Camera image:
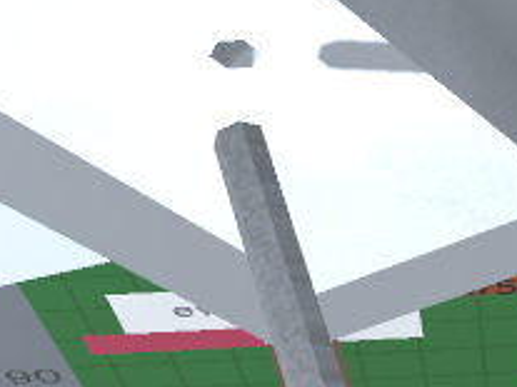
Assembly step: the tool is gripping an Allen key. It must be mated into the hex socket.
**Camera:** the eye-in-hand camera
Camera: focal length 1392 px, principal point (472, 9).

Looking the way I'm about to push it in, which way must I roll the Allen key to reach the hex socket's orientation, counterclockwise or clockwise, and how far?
Clockwise, 11°.
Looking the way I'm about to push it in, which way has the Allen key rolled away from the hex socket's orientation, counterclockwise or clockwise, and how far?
Counterclockwise, 11°.
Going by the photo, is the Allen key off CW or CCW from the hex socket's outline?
It's off 11° CCW.
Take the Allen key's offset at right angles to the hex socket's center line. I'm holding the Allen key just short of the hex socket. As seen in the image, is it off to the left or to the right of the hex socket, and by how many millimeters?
To the right, 0.8 mm
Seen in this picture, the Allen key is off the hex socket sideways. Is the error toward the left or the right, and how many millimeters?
Toward the right, 0.8 mm
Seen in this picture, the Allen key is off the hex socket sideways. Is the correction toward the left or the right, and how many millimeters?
Toward the left, 0.8 mm
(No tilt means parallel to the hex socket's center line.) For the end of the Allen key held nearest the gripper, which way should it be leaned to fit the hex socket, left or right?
left
